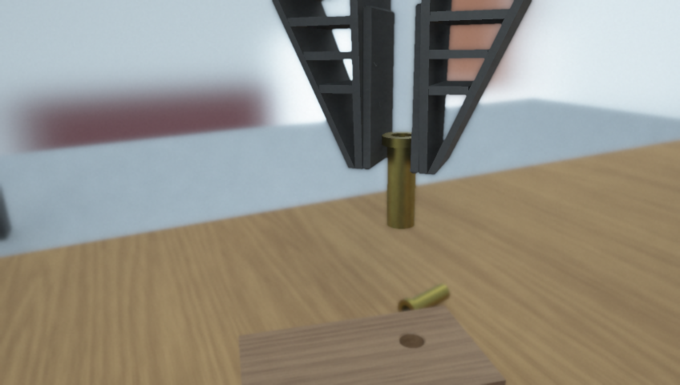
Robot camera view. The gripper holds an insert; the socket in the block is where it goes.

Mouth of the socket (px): [411, 339]
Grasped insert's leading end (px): [400, 224]
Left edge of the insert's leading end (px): [386, 223]
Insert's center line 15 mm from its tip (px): [401, 160]
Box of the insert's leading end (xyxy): [386, 219, 415, 229]
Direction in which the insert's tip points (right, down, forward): [0.03, 0.96, 0.30]
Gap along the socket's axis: 39 mm
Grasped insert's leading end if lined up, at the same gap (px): [414, 207]
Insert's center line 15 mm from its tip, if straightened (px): [401, 161]
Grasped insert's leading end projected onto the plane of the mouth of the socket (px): [399, 366]
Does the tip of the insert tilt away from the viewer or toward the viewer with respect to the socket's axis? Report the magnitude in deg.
Toward, 2°
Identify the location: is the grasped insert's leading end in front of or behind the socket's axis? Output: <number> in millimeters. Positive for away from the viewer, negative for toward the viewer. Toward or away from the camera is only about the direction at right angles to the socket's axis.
-12
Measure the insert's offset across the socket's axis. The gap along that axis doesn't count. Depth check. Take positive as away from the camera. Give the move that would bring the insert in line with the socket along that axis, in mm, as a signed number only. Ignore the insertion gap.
+12
